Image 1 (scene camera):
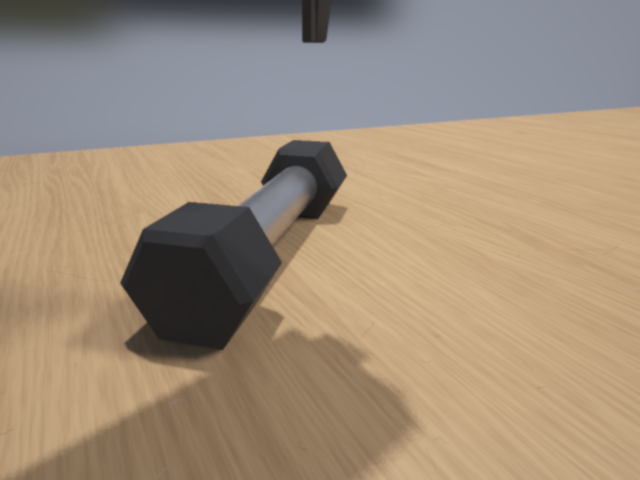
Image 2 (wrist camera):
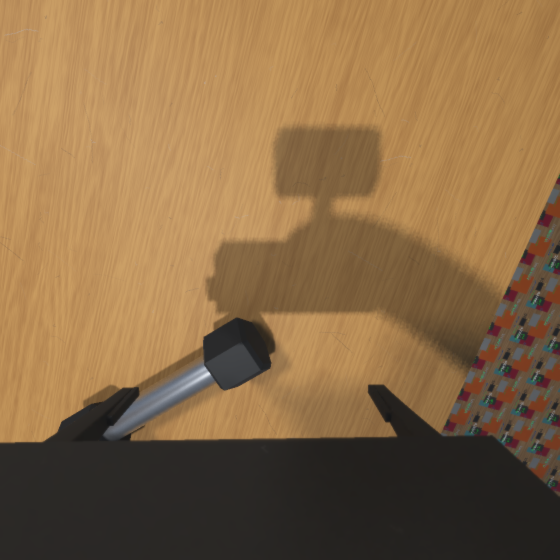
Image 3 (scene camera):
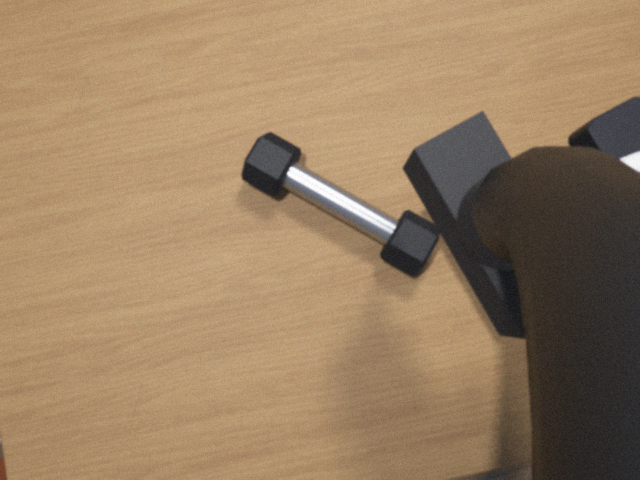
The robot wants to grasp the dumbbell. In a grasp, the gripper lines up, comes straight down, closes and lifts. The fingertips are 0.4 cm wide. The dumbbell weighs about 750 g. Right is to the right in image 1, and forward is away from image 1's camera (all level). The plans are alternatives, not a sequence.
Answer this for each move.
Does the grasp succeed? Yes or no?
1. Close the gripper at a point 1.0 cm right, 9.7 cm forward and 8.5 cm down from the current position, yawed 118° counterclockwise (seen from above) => Yes
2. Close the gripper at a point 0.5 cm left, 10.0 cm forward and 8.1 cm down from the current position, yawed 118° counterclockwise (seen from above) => Yes
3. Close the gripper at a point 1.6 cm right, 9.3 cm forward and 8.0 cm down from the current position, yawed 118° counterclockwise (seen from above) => Yes
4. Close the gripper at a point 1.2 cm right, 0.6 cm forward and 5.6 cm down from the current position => No
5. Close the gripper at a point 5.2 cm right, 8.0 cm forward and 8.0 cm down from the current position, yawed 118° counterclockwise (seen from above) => Yes
